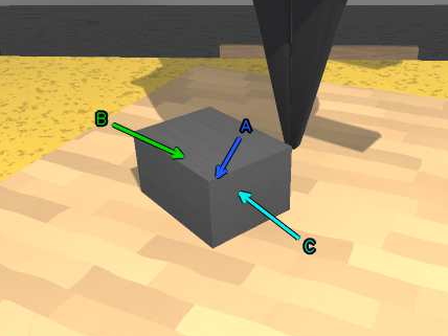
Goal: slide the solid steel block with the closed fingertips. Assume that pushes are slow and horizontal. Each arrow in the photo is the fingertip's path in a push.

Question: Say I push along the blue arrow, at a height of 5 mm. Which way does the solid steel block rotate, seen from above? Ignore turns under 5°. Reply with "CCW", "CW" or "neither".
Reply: CCW
